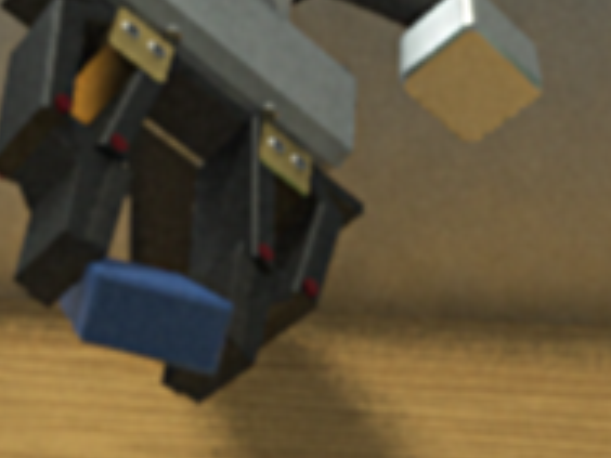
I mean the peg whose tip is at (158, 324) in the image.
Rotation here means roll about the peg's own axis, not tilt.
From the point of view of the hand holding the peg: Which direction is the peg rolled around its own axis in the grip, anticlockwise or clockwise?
Clockwise
